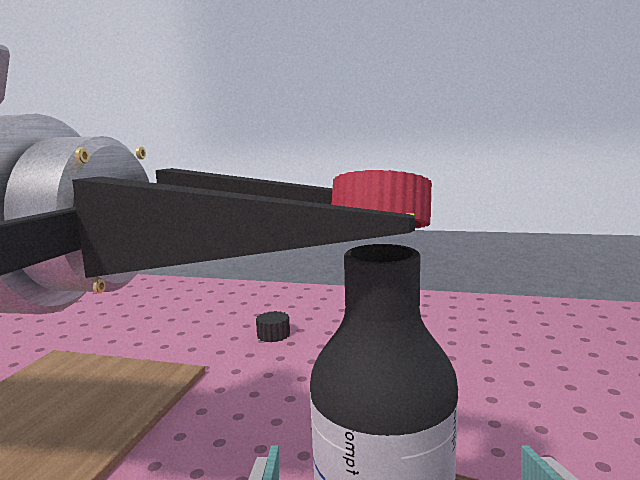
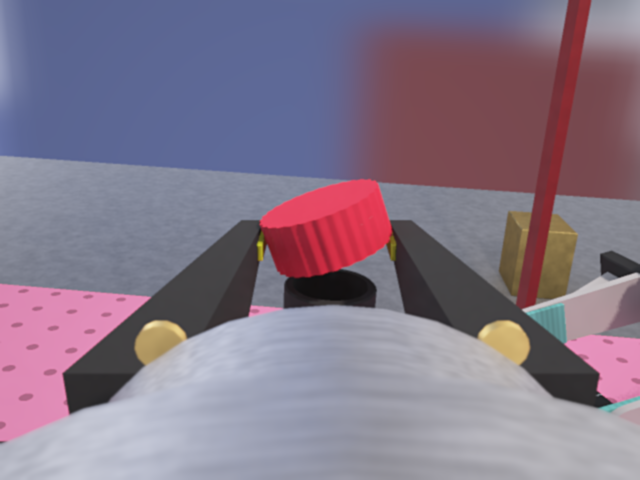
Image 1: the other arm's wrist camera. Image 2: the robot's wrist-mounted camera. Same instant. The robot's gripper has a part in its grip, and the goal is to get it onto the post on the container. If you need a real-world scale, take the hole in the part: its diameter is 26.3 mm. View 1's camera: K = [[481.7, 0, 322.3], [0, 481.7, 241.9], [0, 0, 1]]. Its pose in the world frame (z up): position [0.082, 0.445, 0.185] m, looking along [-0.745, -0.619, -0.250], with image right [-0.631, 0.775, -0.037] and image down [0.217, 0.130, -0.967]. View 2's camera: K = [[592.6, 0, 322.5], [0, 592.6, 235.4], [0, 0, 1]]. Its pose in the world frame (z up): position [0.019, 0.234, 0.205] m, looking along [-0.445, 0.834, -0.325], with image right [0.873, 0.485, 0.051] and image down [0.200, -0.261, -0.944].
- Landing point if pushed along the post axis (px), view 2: (332,285)
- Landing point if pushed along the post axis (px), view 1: (380,253)
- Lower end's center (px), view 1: (380,222)
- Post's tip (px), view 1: (381,253)
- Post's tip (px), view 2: (330,284)
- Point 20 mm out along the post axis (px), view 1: (381,192)
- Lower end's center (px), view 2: (334,249)
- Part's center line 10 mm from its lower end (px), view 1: (381,192)
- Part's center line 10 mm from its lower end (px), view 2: (322,214)
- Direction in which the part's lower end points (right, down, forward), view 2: [0.31, 0.91, 0.28]
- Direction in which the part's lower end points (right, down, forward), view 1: [-0.06, 0.99, -0.10]
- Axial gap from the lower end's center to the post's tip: 10.2 mm
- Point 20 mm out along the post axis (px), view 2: (334,212)
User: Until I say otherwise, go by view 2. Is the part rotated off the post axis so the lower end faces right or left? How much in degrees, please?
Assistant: 21° right
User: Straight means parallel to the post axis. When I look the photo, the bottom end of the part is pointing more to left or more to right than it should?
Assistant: right
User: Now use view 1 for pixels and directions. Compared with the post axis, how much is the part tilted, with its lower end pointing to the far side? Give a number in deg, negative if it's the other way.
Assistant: -21
